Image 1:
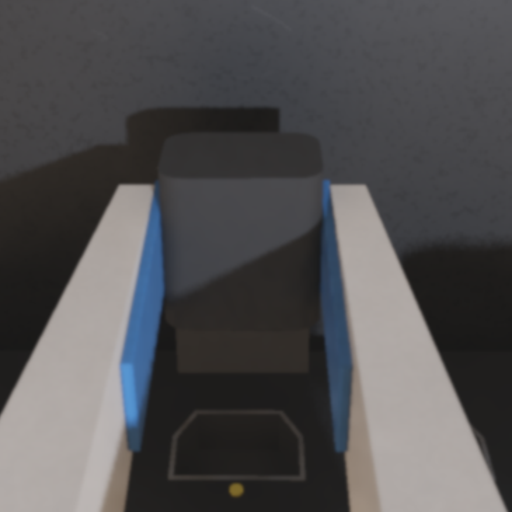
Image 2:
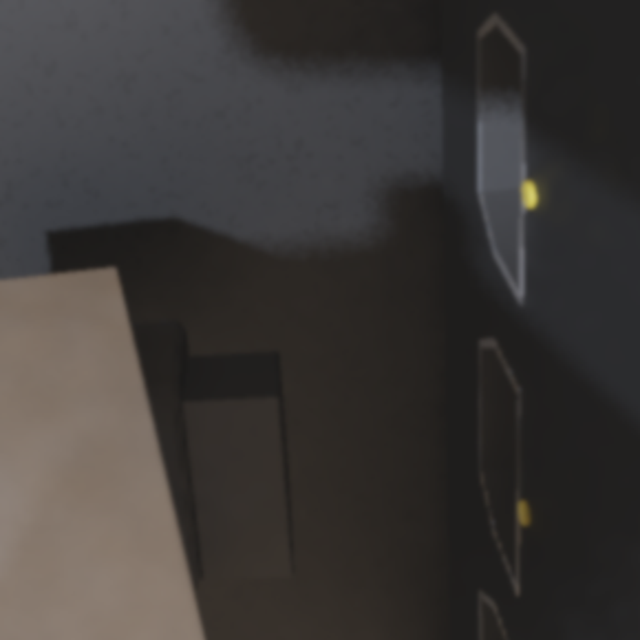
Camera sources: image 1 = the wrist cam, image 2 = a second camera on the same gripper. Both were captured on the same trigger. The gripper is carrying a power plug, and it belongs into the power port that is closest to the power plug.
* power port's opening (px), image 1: (237, 443)
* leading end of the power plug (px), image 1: (243, 348)
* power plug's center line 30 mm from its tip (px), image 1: (241, 179)
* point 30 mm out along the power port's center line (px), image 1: (234, 302)
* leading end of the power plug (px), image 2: (285, 449)
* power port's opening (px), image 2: (498, 450)
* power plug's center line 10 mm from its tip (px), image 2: (179, 454)
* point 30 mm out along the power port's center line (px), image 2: (173, 482)
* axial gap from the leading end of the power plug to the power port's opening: 19 mm
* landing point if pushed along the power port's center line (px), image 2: (493, 428)
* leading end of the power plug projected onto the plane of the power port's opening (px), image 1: (244, 435)

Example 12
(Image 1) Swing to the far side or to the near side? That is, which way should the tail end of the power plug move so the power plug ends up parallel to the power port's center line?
near side

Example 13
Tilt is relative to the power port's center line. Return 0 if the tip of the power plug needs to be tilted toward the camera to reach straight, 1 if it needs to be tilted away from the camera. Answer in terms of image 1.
1

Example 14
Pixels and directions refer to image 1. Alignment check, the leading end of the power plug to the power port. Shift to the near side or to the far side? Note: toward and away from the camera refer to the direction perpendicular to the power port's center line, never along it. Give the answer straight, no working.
near side

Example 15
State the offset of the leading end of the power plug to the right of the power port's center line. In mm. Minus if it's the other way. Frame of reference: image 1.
1

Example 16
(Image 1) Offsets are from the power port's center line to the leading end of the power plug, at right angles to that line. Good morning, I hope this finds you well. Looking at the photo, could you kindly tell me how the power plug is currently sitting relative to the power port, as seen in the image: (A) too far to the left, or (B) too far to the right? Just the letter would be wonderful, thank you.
B

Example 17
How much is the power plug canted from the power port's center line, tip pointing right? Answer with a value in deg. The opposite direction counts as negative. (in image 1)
0

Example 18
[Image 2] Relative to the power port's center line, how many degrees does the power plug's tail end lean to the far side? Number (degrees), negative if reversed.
4

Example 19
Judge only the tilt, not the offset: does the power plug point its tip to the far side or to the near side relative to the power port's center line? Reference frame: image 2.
near side
